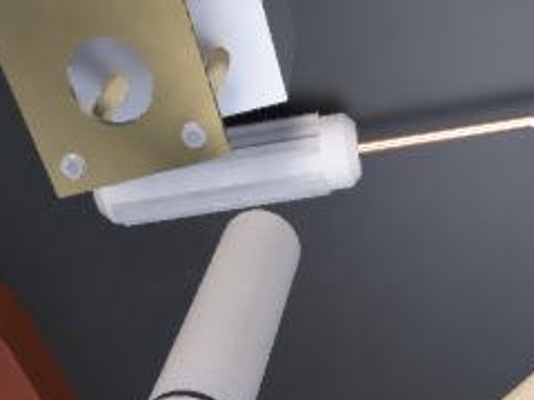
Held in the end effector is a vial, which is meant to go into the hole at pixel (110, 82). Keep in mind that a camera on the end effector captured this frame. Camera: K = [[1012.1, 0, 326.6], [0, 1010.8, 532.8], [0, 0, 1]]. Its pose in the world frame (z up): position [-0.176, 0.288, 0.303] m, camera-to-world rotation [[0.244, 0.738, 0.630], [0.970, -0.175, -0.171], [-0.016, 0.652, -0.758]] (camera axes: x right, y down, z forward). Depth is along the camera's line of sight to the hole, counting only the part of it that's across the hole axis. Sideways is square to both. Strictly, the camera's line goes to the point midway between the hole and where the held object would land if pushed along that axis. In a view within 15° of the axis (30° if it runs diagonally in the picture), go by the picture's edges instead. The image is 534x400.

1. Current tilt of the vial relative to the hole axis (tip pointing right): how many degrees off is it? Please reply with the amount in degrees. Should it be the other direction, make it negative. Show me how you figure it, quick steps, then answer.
Tip at [262, 245]
50 mm back along its center line: [207, 390]
If it were straight, that would be at [241, 385]
The difference has a component of 29.3 px left
At about 6.44 px/mm, that's 29.3 / 6.44 = 4.5 mm
Its back end leans asin(4.5 / 50) = 5° that way, so its tip points right
Final answer: 5
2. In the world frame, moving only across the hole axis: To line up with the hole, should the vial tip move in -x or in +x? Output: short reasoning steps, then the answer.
Move right ≈ -35.6 mm, along [0.59, 0.81, 0.00]
Move away from the camera ≈ -13.9 mm, along [0.81, -0.59, 0.00]
x: -35.6 × 0.59 + -13.9 × 0.81 = -32.3 mm
Final answer: -x
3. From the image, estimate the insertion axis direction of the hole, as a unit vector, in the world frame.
[0.00, 0.00, -1.00]
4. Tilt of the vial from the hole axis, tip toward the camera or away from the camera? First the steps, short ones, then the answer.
If it were straight, the vial would be seen about 25° from end-on
It's seen about 28° from end-on
Its back end leans 28 - 25 = 3° away from the camera, so its tip points toward the camera
Final answer: Toward
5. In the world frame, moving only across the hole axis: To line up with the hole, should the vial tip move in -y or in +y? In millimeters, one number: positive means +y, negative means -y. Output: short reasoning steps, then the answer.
Move right ≈ -35.6 mm, along [0.59, 0.81, 0.00]
Move away from the camera ≈ -13.9 mm, along [0.81, -0.59, 0.00]
y: -35.6 × 0.81 + -13.9 × -0.59 = -20.6 mm
Final answer: -20.6
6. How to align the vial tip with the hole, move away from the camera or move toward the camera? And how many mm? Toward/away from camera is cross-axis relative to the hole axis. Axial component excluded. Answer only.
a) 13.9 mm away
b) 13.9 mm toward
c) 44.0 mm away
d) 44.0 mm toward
b
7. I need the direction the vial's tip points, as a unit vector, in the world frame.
[0.00, 0.11, -0.99]
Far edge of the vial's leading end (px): [250, 274]
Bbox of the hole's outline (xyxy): [67, 37, 153, 125]
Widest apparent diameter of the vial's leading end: 71 px
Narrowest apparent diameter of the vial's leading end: 63 px
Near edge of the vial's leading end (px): [273, 214]
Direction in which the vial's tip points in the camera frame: [0.12, -0.66, 0.74]
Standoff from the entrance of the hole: 11.8 mm
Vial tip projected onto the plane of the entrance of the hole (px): [265, 219]
